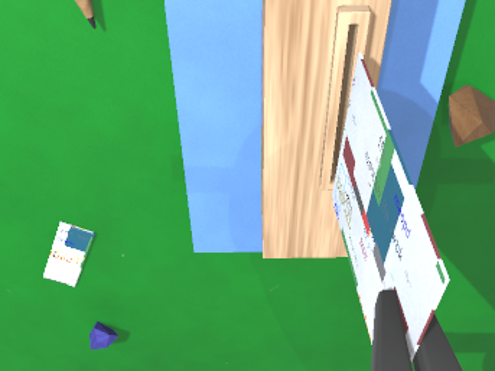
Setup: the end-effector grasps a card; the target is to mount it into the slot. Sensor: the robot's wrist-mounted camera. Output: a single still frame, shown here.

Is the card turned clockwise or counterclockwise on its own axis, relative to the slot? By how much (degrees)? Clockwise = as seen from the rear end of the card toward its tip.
2° clockwise

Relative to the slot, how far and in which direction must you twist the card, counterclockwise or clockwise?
Twist it 2° counterclockwise.

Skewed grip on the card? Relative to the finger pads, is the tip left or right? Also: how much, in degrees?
6° left

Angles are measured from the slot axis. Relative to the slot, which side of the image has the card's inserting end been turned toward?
Left

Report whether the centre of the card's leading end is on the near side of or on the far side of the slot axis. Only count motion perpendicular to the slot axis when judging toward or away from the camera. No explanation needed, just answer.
Far side

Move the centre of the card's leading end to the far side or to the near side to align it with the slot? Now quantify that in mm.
5.3 mm to the near side

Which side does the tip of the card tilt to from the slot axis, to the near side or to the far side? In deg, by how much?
4° to the near side

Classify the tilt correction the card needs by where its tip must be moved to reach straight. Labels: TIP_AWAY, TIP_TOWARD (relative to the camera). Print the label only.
TIP_AWAY
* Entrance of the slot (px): (342,113)
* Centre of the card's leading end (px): (344,132)
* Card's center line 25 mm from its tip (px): (361,184)
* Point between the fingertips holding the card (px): (398,296)
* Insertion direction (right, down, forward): [0.00, -0.81, 0.59]
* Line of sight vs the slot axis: 34°
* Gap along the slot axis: 2.8 mm
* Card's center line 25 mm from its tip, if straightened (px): (353,182)
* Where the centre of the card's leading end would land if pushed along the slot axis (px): (343,127)
